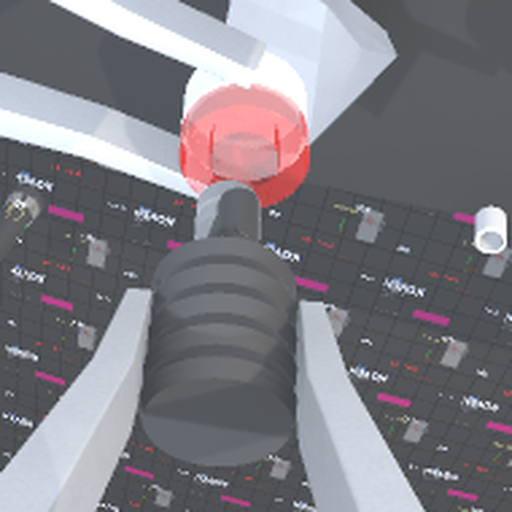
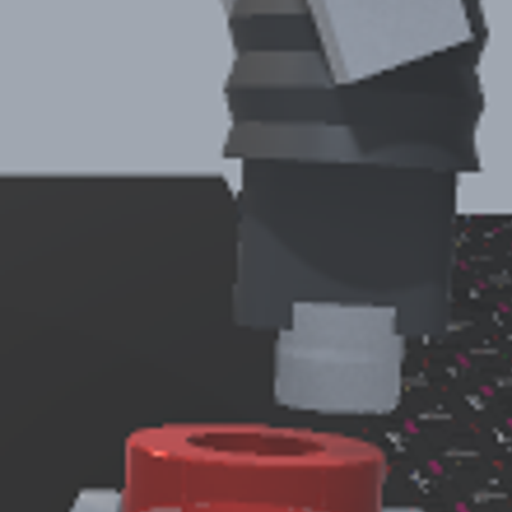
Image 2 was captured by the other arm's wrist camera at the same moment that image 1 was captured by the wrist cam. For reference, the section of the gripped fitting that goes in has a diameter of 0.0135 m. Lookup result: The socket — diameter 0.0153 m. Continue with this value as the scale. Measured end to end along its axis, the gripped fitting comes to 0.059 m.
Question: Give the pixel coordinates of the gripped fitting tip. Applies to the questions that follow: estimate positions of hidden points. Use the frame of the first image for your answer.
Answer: (228, 203)
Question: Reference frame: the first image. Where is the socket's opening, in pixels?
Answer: (244, 160)
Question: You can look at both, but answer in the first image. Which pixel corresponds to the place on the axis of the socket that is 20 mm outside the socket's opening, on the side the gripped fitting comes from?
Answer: (243, 223)
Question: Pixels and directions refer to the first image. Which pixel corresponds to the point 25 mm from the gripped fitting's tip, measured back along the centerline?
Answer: (224, 286)
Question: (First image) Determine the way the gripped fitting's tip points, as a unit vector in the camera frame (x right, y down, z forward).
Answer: [0.06, -0.61, 0.79]
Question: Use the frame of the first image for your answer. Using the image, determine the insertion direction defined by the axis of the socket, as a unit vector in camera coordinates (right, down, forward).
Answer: [0.05, -0.62, 0.79]
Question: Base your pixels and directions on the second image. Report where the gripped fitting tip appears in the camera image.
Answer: (336, 404)
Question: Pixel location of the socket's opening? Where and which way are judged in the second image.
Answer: (256, 443)
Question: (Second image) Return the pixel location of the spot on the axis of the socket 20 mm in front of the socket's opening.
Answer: (267, 260)
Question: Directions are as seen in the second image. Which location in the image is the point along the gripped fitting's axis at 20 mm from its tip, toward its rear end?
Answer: (347, 219)
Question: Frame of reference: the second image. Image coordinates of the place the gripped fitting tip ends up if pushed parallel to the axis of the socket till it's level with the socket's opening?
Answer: (333, 449)
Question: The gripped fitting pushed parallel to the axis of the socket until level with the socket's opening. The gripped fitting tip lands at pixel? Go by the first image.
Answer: (229, 188)
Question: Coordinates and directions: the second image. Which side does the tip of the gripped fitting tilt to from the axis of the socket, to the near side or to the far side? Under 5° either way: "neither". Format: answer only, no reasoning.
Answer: neither
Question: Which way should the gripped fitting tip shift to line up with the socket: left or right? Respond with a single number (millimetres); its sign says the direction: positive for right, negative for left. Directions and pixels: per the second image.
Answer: -8.4
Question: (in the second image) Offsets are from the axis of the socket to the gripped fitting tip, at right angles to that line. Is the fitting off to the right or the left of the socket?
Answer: It's off to the right.
